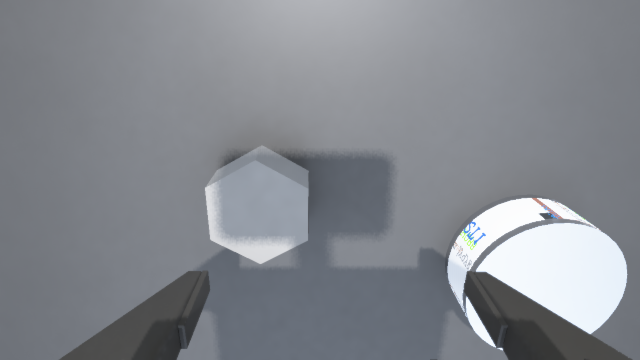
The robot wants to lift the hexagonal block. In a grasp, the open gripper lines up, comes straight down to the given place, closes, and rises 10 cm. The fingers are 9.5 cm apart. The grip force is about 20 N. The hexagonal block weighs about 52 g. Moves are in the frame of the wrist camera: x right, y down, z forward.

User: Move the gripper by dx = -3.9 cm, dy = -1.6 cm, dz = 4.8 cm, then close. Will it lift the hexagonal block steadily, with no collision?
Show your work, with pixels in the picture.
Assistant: Open fingertips: (159, 221) and (351, 222)
Their height above the table: 3.1 cm
Way in: clear.
Between the pads: nothing. They close 0.6 cm short of it.
Answer: No.
